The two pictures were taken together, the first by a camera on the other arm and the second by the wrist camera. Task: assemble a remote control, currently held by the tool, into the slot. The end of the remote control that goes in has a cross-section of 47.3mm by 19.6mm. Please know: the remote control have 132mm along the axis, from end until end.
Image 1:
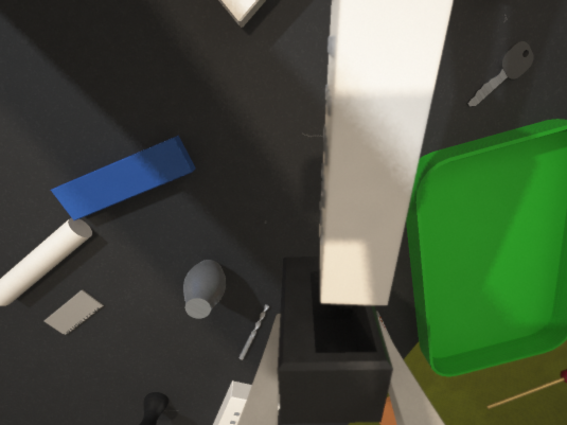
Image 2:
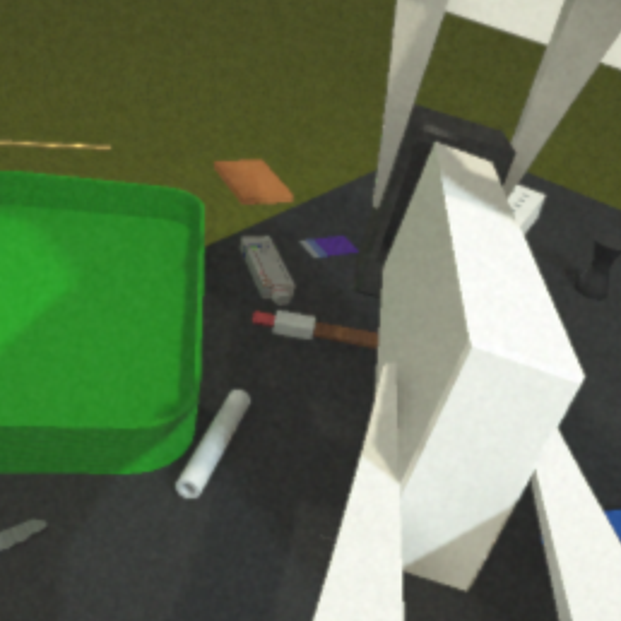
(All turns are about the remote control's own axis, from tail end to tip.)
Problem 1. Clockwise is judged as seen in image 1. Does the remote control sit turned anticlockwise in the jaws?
No

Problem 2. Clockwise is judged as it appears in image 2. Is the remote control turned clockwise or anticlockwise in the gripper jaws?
Clockwise
